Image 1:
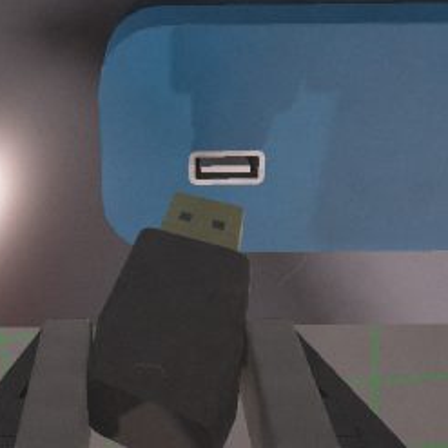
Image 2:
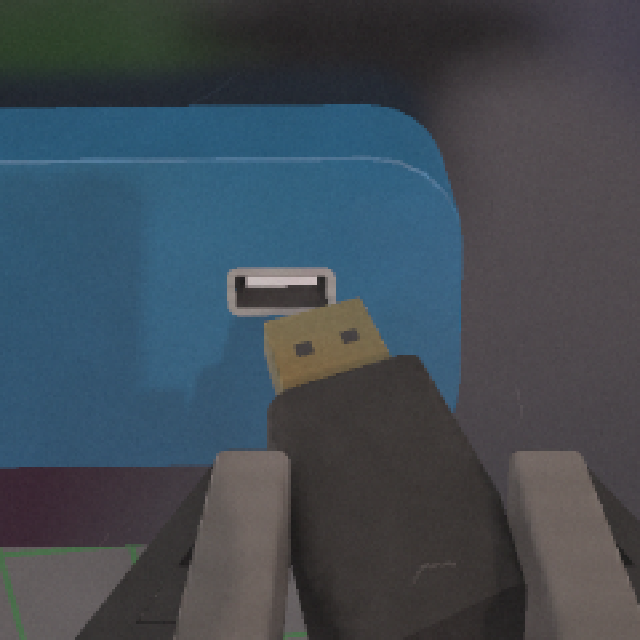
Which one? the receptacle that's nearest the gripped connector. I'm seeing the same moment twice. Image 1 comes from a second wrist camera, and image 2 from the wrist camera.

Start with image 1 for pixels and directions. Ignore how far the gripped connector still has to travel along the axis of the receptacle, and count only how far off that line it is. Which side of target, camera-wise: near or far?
Far.

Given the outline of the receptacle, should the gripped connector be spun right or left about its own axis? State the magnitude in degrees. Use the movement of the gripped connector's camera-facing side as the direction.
Left, 1°
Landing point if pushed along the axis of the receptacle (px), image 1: [200, 178]
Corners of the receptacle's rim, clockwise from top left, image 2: [234, 276], [326, 275], [327, 307], [236, 307]
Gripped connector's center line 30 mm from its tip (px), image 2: [426, 610]
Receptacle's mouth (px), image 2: [281, 291]
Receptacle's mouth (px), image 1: [226, 167]
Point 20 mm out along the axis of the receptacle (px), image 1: [255, 249]
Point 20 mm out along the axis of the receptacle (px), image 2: [257, 429]
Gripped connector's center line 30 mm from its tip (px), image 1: [154, 396]

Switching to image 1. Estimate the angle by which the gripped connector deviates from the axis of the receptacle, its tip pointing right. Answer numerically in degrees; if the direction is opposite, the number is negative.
19

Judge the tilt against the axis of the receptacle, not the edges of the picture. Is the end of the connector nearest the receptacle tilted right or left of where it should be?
right
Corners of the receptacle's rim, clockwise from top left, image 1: [195, 156], [259, 155], [258, 178], [194, 179]
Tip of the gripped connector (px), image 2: [313, 324]
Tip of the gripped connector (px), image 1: [208, 209]
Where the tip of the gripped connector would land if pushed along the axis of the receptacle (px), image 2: [317, 275]
